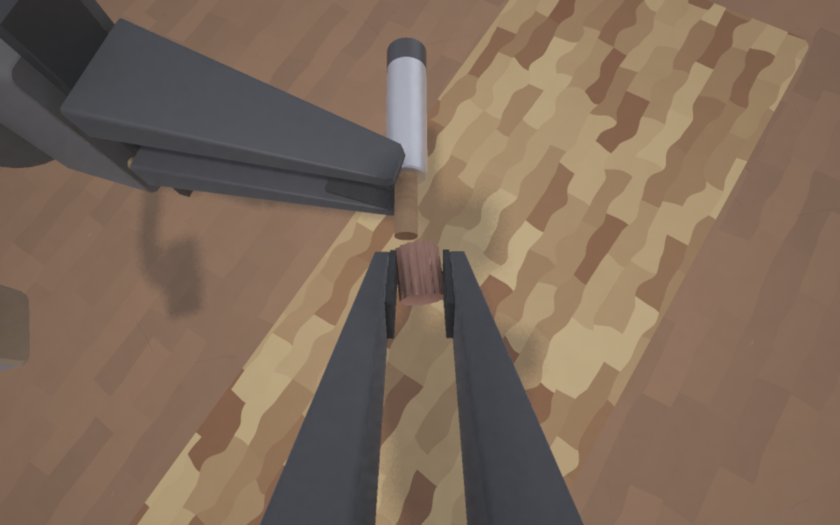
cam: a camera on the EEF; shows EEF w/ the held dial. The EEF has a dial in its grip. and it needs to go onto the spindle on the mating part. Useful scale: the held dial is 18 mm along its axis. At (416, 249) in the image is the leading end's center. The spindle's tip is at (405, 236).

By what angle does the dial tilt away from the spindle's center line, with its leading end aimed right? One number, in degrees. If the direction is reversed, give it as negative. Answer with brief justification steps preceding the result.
Leading end at (416, 249)
10 mm back along its center line: (419, 277)
If it were straight, that would be at (416, 277)
The difference has a component of 3.4 px right
At about 3.04 px/mm, that's 3.4 / 3.04 = 1.1 mm
Its tail end leans asin(1.1 / 10) = 6° that way, so its leading end points left
Final answer: -6
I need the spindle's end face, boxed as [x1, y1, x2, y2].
[394, 231, 417, 240]
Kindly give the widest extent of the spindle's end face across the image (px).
24 px
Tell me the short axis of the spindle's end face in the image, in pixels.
9 px
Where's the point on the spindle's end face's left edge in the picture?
(393, 236)
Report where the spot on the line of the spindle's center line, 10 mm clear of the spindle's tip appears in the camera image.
(405, 264)
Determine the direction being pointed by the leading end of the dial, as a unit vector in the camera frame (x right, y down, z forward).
[-0.12, -0.94, 0.32]
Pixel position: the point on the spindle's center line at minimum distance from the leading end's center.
(405, 248)
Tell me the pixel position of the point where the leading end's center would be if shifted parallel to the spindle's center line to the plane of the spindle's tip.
(416, 236)
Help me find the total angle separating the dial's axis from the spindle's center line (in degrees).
7°
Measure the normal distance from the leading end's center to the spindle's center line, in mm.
3.6 mm
